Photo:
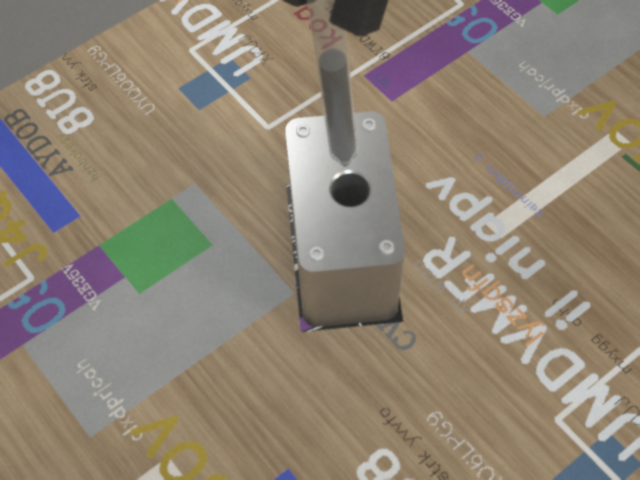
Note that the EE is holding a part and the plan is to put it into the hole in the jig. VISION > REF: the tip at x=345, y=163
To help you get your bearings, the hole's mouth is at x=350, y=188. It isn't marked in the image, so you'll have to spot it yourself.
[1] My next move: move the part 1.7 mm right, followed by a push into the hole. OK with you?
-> No. Swing the part's tail end 4 degrees right, pivoting on its tip. Then make that move, and push it straight in.
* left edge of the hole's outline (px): x=330, y=188
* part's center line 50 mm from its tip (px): x=332, y=62
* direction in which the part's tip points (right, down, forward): [0.09, 0.47, 0.88]
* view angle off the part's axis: 32 degrees
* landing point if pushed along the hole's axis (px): x=345, y=185
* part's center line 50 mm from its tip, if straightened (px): x=346, y=65
